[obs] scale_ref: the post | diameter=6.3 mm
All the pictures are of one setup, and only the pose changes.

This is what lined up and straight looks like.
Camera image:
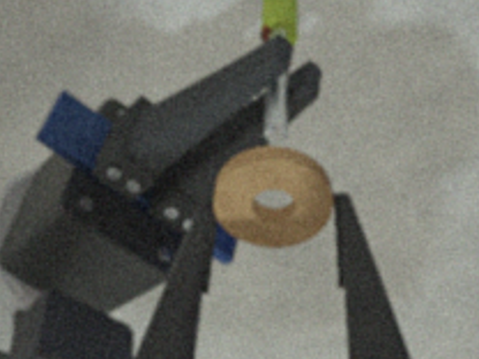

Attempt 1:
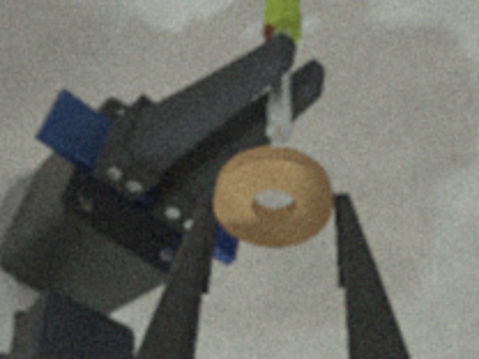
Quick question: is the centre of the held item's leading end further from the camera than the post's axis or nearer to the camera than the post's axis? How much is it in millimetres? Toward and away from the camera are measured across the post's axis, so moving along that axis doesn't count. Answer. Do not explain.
1.8 mm further
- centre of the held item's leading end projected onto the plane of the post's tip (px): [275, 141]

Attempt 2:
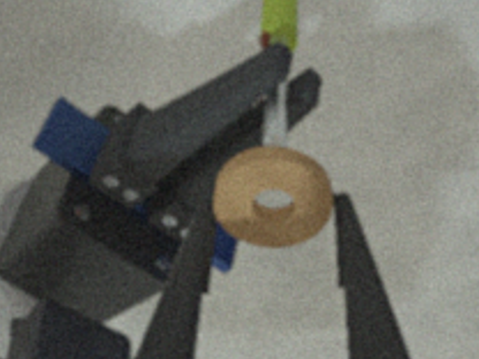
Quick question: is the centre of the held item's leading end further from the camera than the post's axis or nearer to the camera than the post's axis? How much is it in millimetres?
0.1 mm nearer
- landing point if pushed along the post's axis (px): [275, 146]

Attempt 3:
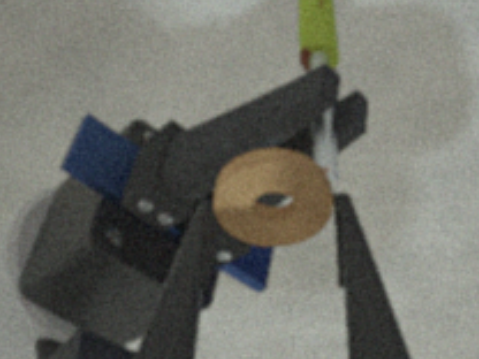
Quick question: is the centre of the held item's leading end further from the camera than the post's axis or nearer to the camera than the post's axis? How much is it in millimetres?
2.3 mm nearer
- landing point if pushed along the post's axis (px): [274, 172]

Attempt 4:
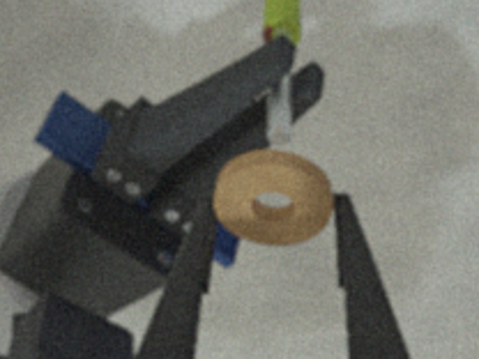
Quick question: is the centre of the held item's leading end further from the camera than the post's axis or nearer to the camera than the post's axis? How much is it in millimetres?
1.6 mm further
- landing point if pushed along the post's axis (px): [276, 143]

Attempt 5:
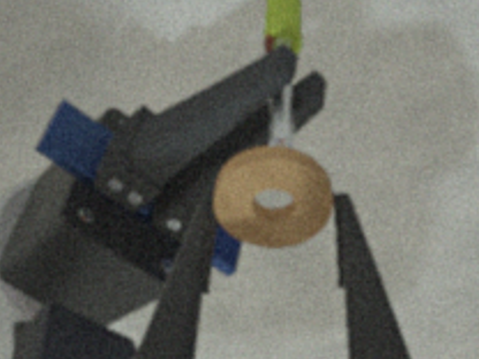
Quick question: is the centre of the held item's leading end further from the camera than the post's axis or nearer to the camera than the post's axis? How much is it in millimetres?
0.6 mm nearer
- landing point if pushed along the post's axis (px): [275, 147]

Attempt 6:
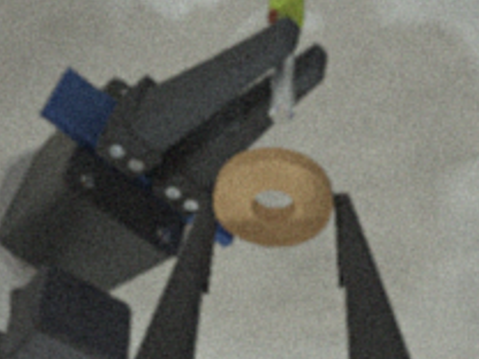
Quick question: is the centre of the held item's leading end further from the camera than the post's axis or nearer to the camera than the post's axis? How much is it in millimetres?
3.9 mm further
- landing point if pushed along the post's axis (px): [277, 128]

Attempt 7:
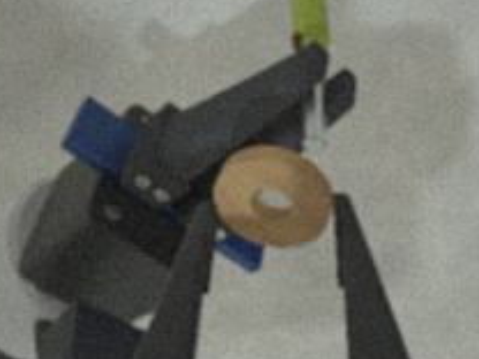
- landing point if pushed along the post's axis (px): [277, 146]
